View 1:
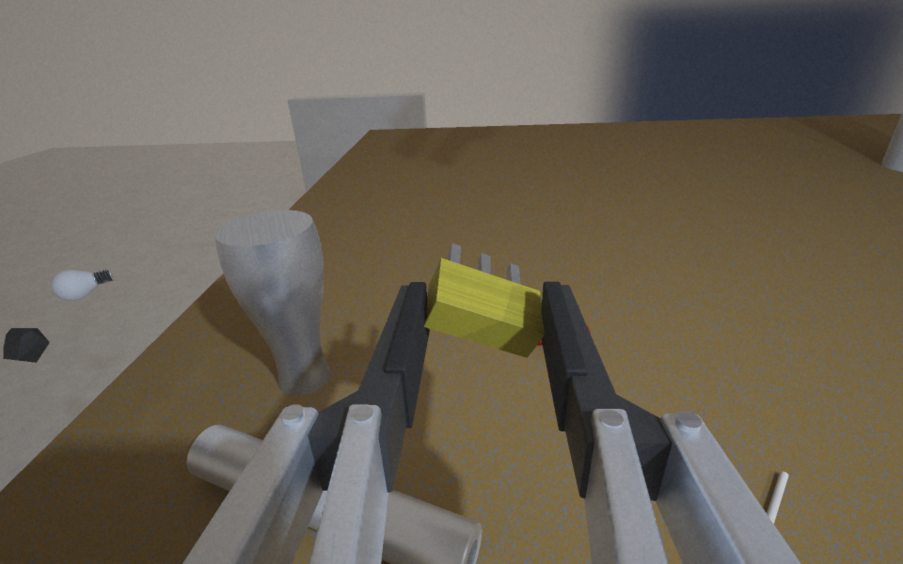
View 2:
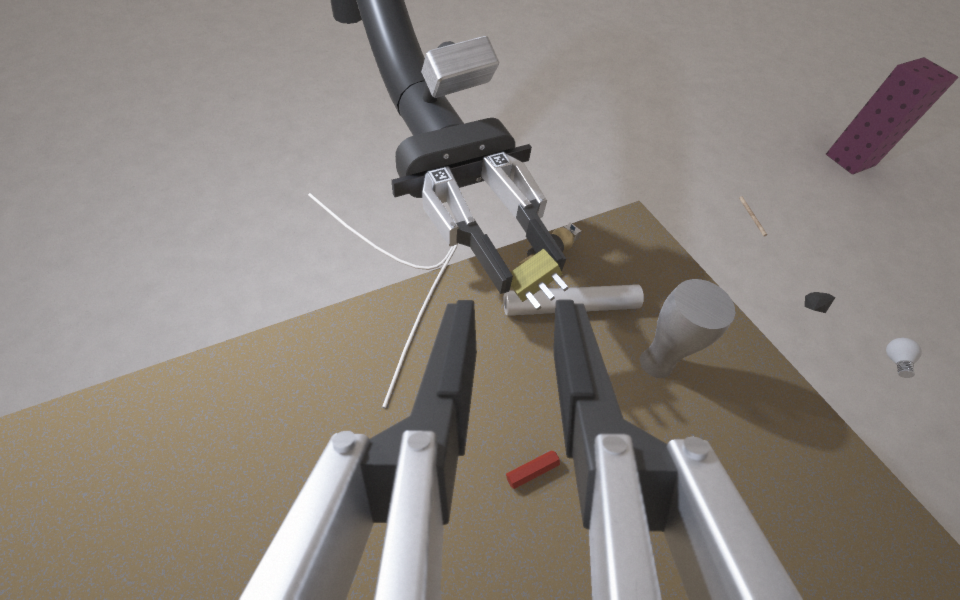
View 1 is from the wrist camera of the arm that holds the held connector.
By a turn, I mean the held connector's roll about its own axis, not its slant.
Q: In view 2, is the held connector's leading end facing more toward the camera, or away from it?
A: toward
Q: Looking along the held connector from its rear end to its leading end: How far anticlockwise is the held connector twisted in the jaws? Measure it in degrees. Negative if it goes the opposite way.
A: -24
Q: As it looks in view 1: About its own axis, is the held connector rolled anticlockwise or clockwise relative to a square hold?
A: clockwise
